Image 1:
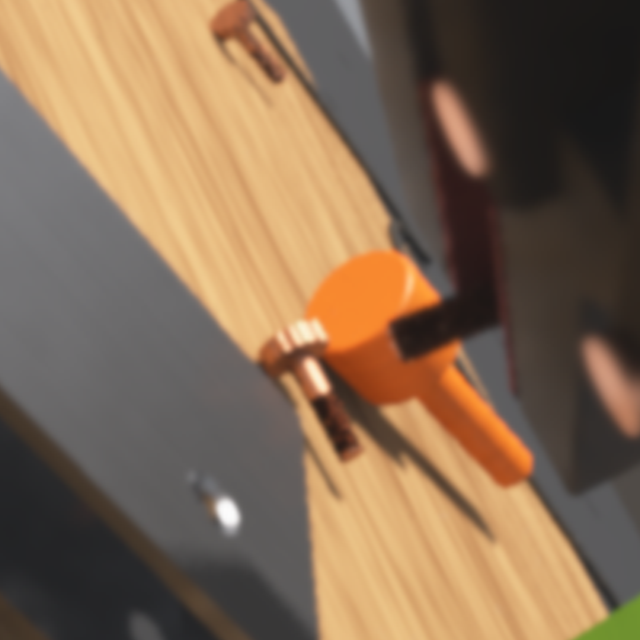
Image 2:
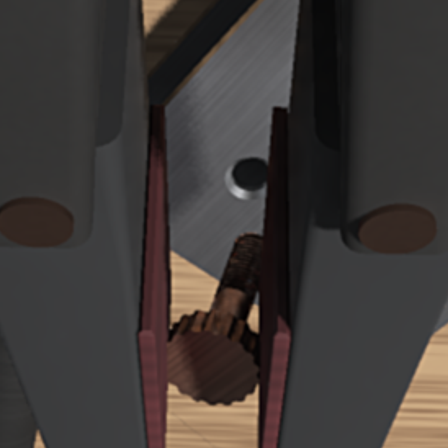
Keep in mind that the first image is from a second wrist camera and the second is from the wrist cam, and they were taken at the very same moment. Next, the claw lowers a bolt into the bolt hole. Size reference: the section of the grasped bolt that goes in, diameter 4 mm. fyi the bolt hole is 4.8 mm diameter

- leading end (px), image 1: (397, 341)
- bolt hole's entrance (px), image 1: (214, 502)
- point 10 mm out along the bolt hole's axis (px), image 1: (313, 437)
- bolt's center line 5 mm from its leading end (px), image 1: (455, 318)
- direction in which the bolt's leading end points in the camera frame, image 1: [-0.92, 0.36, 0.16]
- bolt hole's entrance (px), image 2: (251, 178)
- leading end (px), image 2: (253, 246)
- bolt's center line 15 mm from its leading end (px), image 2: (219, 342)
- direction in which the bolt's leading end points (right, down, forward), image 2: [0.25, -0.68, 0.69]
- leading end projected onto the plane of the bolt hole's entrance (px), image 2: (251, 130)
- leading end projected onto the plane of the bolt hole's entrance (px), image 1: (173, 488)
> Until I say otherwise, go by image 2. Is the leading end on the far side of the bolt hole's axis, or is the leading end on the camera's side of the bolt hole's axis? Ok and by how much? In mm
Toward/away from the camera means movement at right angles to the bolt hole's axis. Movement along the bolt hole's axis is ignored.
camera's side, 6.8 mm
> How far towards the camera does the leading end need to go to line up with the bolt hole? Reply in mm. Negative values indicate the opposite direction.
-6.8
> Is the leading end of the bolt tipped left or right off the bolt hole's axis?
right
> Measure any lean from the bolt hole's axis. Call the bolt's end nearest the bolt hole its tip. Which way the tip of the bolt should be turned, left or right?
It should be turned to the left.
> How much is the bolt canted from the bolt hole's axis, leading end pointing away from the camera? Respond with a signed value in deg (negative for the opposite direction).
+1.0
